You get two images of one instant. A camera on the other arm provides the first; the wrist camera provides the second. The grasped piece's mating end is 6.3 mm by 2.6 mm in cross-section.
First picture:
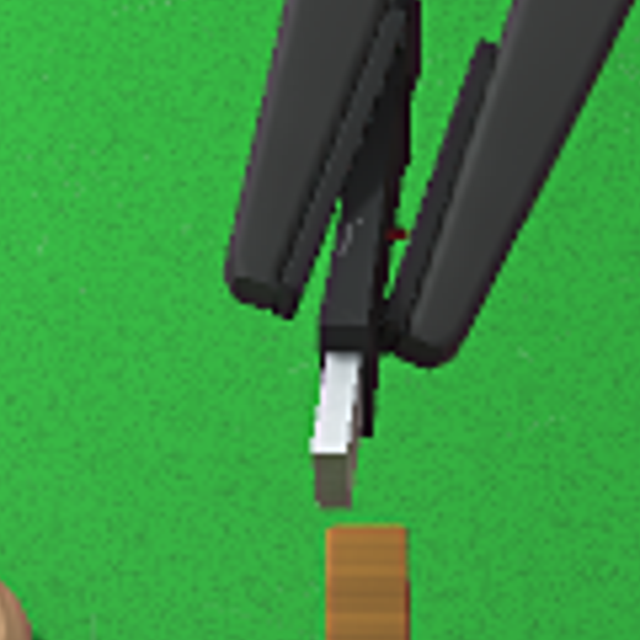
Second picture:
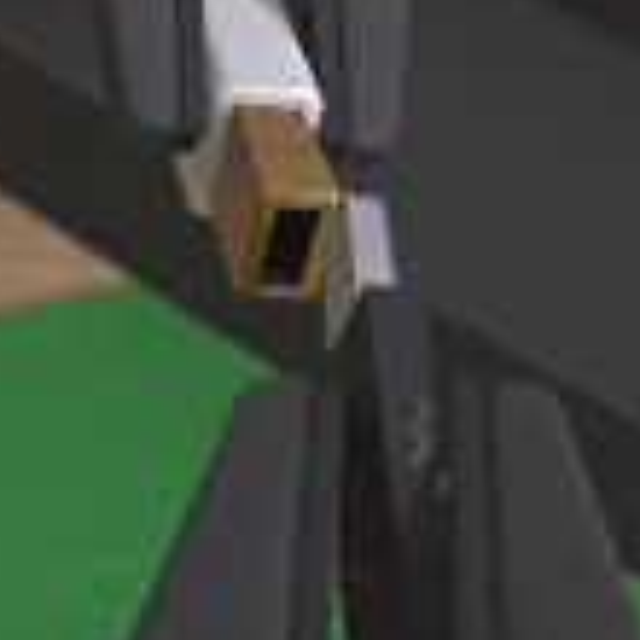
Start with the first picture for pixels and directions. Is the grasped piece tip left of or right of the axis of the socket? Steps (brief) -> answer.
Tip at (331, 481), socket at (366, 558)
Gap along the axis ≈ 3.8 mm
Pushed straight in, it lands at (330, 523)
Its miss has a component of 35.5 px left
Scale that way ≈ 13.49 px/mm
Offset = 35.5 / 13.49 = 2.6 mm
Answer: Left
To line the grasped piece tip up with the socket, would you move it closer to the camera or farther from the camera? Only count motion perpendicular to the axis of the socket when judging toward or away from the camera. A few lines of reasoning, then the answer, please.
The first picture: tip at (331, 481), socket at (366, 558)
The second picture: tip at (349, 226), socket at (288, 248)
Let g be the gap along the axis, d the offset away from the first picture's camera, and s the offset to the right in the first picture
s ≈ -2.6 mm
In the first picture it looks 5.8 mm out along the axis: 0.84 g - 0.54 d - 0.01 s = 5.8
In the second picture it looks 0.0 mm out along the axis: 0.62 g + 0.69 d - 0.38 s = 0.0
Solving: g = 3.8 mm, d = -4.8 mm
Answer: Farther
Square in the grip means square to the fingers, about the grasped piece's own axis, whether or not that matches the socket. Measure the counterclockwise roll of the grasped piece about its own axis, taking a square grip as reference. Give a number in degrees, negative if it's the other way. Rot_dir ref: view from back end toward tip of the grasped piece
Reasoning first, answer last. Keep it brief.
Across its tip, its midline runs from (313, 481) to (348, 482)
Square in the fingers, that would run from (314, 477) to (347, 486)
So it's rolled about 18° clockwise
Answer: -18
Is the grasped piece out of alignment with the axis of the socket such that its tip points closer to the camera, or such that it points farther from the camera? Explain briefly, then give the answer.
Tip at (331, 481)
50 mm back along its center line: (383, 114)
If it were straight, that would be at (331, 34)
The difference has a component of 72.5 px farther from the camera
At about 7.78 px/mm, that's 72.5 / 7.78 = 9.3 mm
Its back end leans asin(9.3 / 50) = 11° that way, so its tip points closer to the camera
Answer: Closer
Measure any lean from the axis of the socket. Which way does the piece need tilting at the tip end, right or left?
Right
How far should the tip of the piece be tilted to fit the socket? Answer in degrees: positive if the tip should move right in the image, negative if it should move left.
+6°
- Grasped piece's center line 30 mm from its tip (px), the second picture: (394, 565)
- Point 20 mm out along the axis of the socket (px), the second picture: (351, 422)
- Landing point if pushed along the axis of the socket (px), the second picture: (337, 197)
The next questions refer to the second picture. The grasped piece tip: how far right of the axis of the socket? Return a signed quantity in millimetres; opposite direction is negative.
4.7
